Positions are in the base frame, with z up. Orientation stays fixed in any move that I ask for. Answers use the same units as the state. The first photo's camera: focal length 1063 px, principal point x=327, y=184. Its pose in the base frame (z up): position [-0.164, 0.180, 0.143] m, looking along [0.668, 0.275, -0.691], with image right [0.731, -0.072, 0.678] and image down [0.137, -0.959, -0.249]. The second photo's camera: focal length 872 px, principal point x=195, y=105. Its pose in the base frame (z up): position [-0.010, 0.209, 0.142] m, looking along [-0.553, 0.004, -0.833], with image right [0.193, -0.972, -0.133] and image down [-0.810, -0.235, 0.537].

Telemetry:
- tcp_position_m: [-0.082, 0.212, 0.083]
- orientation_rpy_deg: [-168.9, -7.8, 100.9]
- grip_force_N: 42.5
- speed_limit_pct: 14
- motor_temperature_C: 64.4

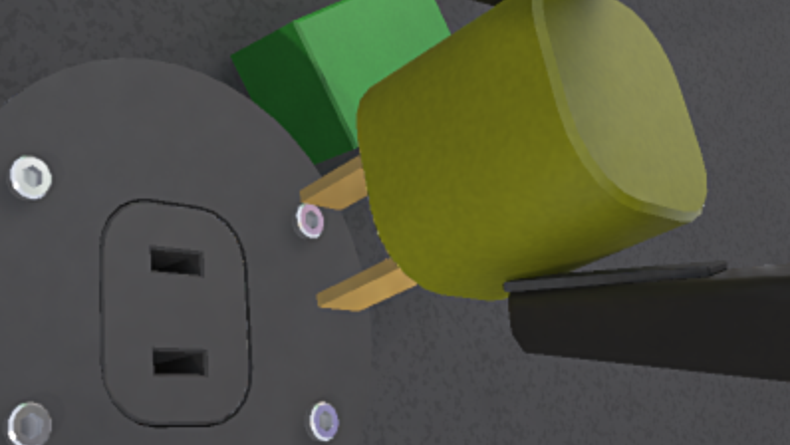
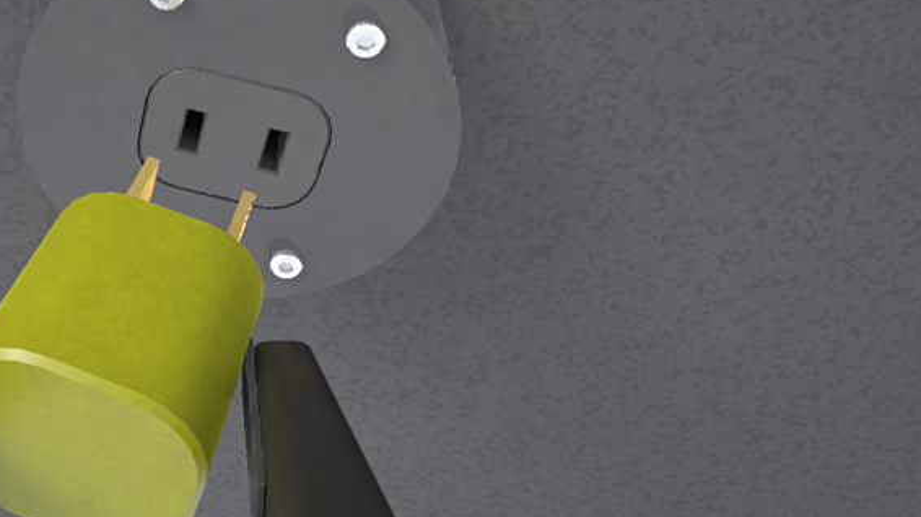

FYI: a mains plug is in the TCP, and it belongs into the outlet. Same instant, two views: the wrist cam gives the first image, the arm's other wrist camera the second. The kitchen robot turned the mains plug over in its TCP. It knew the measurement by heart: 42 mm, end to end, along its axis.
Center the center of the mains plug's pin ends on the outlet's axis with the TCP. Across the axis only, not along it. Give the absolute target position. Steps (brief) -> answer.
Now at [-0.082, 0.212, 0.083]
Move by [-0.006, -0.004, 0.000]
x: -0.082 - 0.006 = -0.088
y: 0.212 - 0.004 = 0.208
z: 0.083 + 0.000 = 0.083
Answer: [-0.088, 0.208, 0.083]
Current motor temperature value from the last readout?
64.4 C
